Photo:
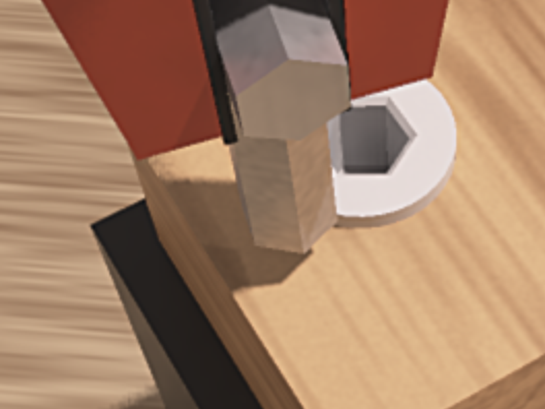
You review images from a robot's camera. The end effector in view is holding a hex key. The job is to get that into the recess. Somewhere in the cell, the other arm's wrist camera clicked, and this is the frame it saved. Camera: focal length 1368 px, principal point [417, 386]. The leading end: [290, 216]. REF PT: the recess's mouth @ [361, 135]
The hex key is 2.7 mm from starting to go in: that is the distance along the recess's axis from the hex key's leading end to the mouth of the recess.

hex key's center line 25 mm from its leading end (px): [261, 42]
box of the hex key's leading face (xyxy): [250, 183, 329, 250]
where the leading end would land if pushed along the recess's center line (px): [292, 231]

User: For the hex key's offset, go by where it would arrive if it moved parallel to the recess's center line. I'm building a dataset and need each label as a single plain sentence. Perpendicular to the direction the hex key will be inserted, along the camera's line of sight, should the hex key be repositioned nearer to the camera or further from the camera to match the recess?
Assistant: It should be repositioned further from the camera.

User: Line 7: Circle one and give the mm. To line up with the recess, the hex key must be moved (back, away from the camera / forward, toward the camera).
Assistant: Back, away from the camera, 10.2 mm

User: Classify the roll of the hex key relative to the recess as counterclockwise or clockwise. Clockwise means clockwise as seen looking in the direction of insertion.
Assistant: clockwise

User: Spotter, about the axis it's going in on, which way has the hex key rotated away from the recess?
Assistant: Clockwise

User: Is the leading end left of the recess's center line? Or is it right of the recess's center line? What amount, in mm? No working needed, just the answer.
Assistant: left, 7.8 mm

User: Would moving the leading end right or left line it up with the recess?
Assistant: right
